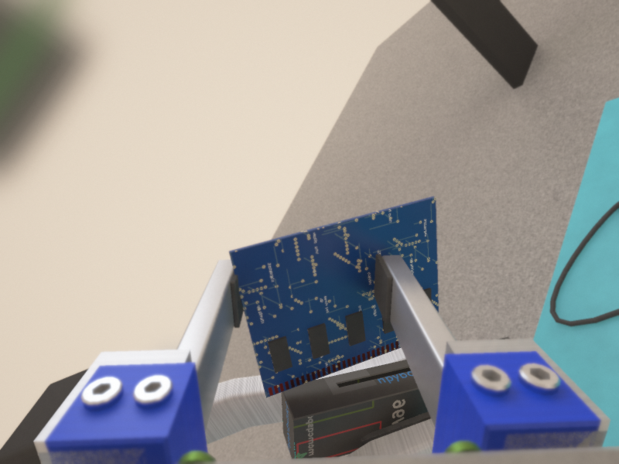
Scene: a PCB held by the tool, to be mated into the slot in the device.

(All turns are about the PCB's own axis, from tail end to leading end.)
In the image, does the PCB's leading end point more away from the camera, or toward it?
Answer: away

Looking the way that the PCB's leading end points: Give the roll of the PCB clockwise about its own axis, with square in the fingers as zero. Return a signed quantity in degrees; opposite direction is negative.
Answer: -17
